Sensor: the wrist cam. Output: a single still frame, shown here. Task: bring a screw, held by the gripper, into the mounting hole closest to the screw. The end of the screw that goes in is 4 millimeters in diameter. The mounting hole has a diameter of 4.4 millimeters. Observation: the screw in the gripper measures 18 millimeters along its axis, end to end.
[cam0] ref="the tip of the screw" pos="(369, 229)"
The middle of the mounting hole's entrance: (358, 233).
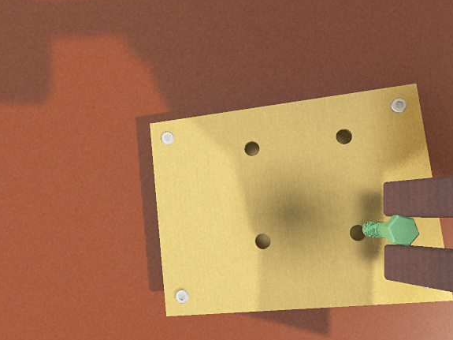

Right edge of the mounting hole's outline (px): (366, 233)
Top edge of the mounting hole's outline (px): (357, 224)
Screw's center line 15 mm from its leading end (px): (396, 230)

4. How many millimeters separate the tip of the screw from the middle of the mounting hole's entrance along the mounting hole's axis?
Unclear when looking along the axis: roughly 1 to 14 mm. A look from the side would settle it.
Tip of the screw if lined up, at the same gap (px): (360, 233)
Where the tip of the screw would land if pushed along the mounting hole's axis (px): (366, 228)

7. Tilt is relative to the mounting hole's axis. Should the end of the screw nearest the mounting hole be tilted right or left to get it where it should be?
right

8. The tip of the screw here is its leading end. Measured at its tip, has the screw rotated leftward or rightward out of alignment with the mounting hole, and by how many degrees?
Leftward, 13°

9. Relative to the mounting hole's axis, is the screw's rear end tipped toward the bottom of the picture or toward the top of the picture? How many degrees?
Up, 1 degree

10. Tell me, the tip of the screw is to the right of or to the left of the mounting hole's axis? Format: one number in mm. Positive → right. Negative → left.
2.3

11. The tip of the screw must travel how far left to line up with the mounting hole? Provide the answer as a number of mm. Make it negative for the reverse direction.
2.3

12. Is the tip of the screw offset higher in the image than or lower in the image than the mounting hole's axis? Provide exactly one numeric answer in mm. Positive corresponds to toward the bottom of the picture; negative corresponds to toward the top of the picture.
-1.2

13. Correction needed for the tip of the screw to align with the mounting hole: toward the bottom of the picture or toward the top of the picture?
Down
